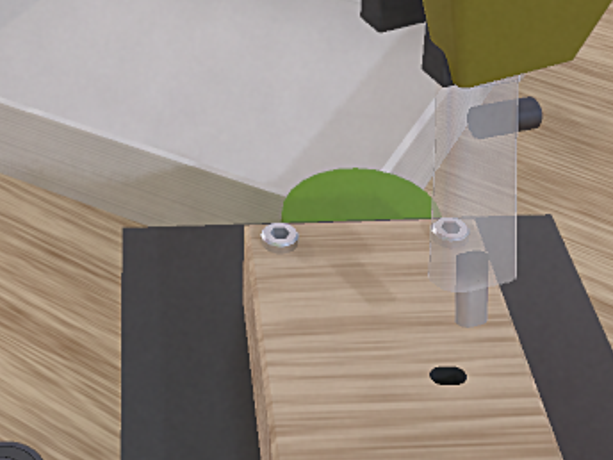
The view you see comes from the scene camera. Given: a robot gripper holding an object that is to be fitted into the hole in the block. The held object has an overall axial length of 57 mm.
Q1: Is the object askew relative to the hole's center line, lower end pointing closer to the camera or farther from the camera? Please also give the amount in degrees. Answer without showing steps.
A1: closer, 14°

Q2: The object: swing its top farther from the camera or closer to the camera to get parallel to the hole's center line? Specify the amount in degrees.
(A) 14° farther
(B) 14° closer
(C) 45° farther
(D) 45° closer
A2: B

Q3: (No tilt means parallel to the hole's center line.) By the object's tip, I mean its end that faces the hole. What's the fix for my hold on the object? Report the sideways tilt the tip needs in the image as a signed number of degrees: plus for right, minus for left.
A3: -5°

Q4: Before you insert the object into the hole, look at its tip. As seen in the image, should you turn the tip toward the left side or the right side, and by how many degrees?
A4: The left side, 5 degrees

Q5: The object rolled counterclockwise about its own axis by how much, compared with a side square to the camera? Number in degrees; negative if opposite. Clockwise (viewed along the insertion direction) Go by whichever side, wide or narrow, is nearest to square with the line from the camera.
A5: 35

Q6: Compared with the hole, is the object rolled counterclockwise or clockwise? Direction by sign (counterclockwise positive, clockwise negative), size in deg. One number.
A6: 21

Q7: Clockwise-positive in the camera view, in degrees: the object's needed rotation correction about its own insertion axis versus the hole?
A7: 21°
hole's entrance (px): (448, 375)
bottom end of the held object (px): (471, 321)
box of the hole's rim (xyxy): [429, 366, 466, 385]
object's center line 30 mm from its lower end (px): (476, 121)
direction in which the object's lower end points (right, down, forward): [0.04, 0.96, 0.26]
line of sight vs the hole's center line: 46°
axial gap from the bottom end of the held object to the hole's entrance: 11 mm
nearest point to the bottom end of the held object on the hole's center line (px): (454, 321)
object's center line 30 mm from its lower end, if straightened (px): (493, 148)
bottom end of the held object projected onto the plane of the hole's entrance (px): (463, 375)
